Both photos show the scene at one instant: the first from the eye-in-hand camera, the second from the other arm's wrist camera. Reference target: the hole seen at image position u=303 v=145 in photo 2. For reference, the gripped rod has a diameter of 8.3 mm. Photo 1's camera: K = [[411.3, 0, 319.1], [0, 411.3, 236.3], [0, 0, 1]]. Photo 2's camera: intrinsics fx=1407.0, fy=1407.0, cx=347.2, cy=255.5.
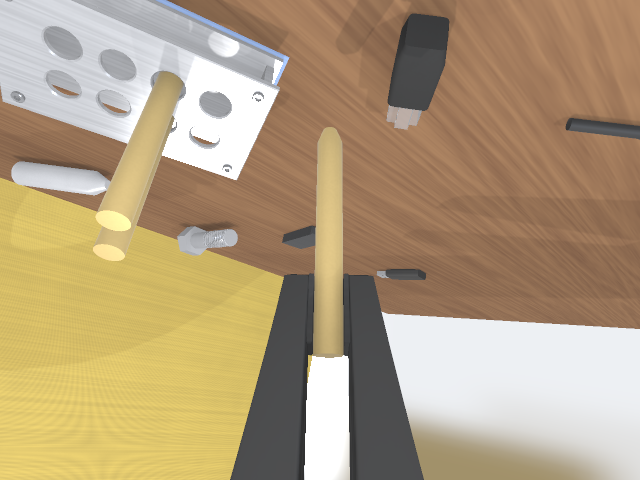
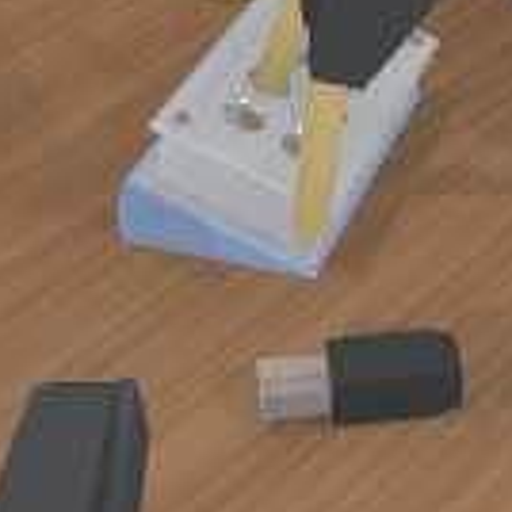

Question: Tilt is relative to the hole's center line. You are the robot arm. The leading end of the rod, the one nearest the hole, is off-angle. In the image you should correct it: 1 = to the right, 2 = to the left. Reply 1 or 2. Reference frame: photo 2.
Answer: 2
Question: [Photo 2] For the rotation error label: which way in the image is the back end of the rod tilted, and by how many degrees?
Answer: Left, 12°
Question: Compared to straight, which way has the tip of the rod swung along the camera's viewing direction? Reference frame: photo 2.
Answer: Away from the camera
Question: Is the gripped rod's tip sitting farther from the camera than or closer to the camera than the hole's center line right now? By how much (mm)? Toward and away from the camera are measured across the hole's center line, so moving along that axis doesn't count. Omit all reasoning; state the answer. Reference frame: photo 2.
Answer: Closer, 39 mm
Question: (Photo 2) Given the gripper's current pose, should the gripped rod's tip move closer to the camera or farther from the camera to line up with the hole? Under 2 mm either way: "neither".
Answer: Farther
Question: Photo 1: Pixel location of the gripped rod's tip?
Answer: (330, 131)
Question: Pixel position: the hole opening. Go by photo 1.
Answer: (215, 105)
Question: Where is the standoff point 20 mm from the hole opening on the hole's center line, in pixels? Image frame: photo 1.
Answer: (204, 143)
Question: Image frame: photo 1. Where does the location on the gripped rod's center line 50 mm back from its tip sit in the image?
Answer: (328, 268)
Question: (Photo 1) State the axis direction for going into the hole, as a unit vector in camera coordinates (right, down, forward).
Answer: [0.02, -0.80, 0.60]
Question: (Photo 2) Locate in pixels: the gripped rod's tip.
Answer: (309, 240)
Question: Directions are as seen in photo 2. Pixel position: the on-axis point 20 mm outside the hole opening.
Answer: (328, 83)
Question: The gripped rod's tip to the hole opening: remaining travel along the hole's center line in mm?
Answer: 8 mm
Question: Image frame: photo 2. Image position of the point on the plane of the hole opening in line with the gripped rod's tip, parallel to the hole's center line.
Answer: (298, 264)
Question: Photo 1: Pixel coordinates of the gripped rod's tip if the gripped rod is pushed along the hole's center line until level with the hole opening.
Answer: (330, 116)
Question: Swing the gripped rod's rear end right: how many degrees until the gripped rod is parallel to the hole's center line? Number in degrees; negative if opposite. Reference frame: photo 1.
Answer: -3
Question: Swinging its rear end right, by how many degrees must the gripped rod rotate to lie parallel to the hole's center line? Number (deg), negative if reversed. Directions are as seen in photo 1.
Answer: -3
